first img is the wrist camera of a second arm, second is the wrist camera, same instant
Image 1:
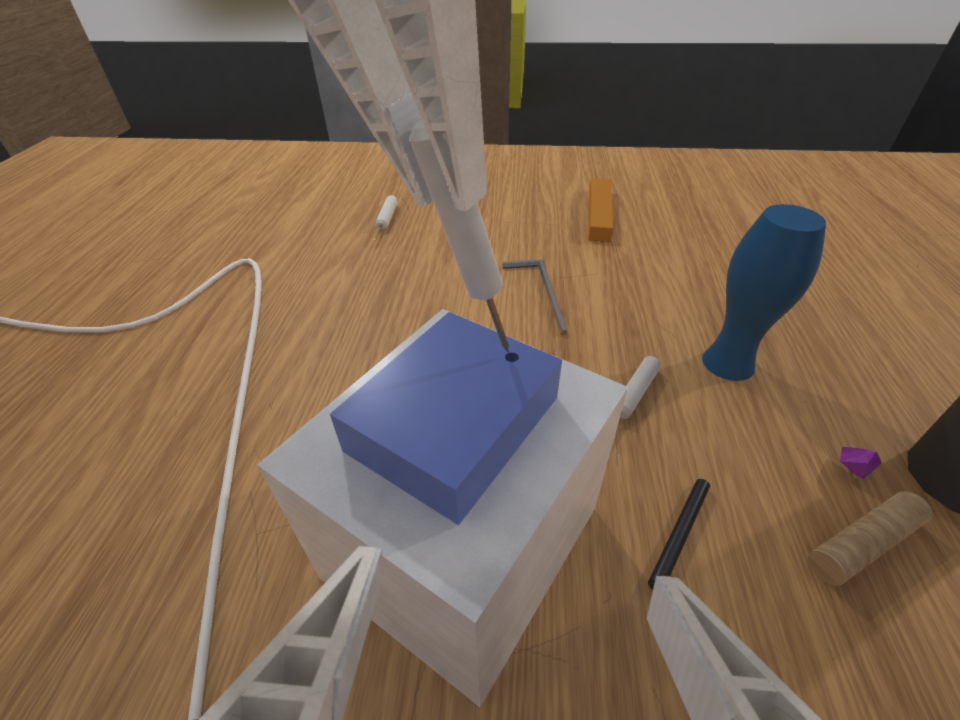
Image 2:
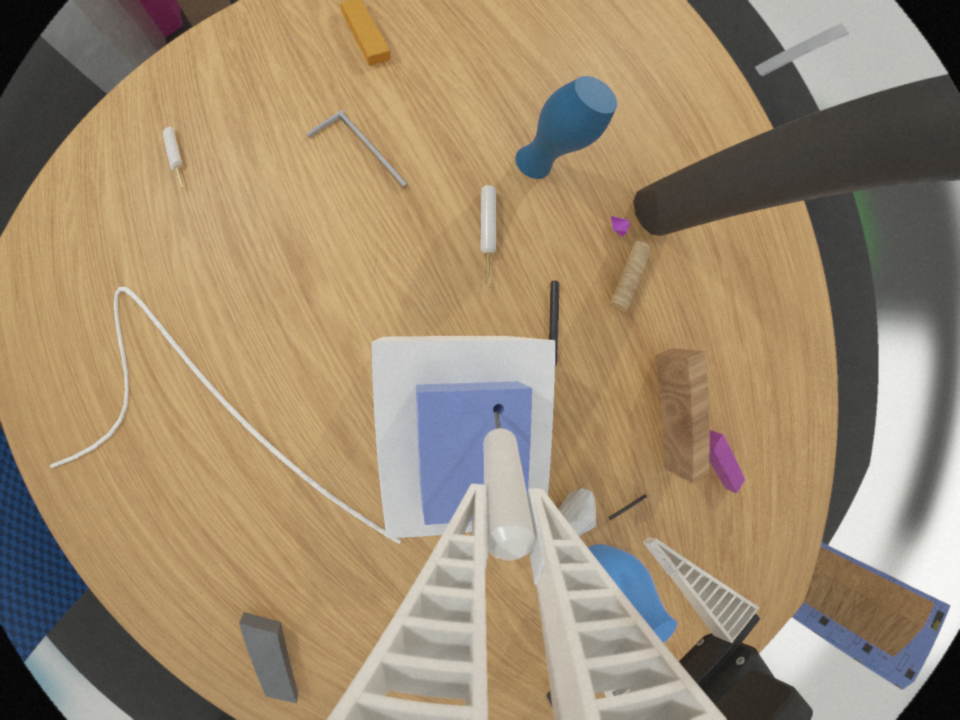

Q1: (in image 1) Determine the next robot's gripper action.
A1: Swing the held pin's back end 16° right, pivoting on its tip. Move the held pin 1.3 mm right. Then slide it straight in.
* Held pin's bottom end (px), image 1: (508, 352)
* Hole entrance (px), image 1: (511, 357)
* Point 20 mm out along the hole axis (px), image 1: (513, 308)
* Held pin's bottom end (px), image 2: (496, 411)
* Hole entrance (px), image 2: (498, 409)
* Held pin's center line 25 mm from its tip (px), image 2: (499, 440)
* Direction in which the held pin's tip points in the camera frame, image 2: [0.00, -0.25, 0.97]
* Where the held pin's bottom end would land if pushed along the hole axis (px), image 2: (495, 410)
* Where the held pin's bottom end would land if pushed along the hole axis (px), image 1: (507, 356)

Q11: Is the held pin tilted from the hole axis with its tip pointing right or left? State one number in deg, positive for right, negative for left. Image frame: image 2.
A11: 13

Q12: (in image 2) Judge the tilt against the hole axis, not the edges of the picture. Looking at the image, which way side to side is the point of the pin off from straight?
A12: Right
